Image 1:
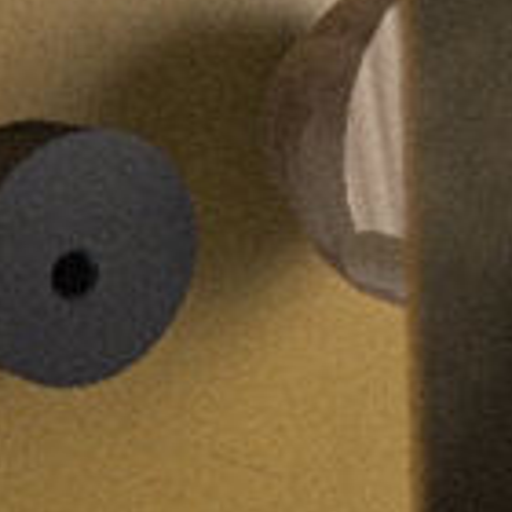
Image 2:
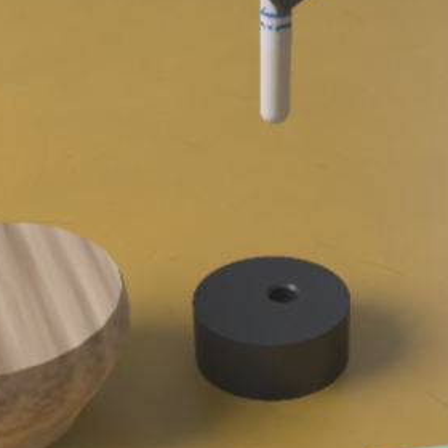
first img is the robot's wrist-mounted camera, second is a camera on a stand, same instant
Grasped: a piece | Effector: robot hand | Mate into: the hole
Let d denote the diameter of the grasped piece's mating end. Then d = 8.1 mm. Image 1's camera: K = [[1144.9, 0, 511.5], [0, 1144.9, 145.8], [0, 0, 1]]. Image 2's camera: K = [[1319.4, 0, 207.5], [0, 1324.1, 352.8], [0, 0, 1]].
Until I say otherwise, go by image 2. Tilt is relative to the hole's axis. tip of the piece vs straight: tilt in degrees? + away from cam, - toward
-2°
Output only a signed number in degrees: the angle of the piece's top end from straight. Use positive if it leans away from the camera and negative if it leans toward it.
2
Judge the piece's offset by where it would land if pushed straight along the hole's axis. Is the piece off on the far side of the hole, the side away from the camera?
No
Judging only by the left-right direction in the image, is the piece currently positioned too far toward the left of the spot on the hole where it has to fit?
Yes
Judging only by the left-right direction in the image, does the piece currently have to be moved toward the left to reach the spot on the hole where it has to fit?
No
